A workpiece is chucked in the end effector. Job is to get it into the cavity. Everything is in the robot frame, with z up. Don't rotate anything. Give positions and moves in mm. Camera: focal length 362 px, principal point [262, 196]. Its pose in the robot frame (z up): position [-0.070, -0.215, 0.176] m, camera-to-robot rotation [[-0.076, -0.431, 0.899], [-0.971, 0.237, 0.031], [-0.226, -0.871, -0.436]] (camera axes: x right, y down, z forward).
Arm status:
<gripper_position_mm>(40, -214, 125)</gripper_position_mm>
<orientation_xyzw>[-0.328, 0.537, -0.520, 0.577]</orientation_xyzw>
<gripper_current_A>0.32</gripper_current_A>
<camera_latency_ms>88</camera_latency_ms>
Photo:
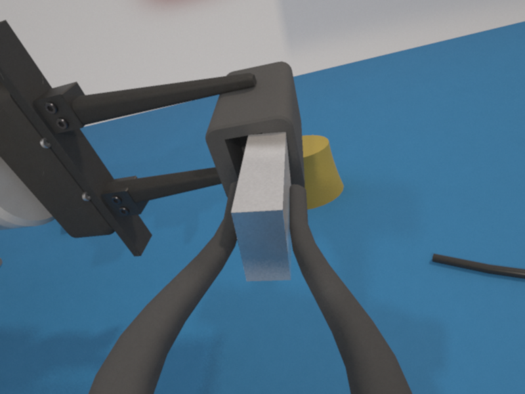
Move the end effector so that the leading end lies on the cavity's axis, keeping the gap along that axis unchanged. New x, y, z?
(41, -207, 125)
